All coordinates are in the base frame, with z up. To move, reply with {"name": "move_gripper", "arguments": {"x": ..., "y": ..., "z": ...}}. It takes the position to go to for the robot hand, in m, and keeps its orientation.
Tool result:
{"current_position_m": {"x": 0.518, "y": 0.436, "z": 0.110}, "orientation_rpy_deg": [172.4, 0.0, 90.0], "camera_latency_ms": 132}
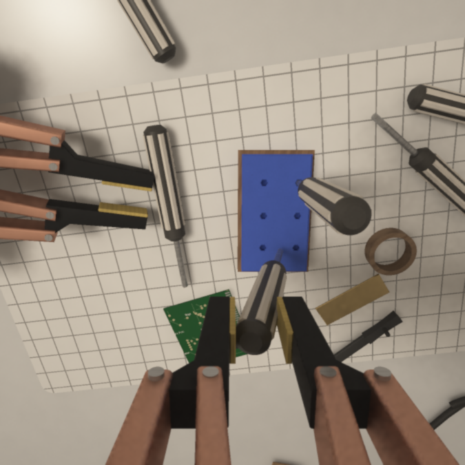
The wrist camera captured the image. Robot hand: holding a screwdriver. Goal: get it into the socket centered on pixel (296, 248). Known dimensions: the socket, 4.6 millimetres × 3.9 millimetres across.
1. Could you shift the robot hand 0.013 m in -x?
{"name": "move_gripper", "arguments": {"x": 0.505, "y": 0.436, "z": 0.110}}
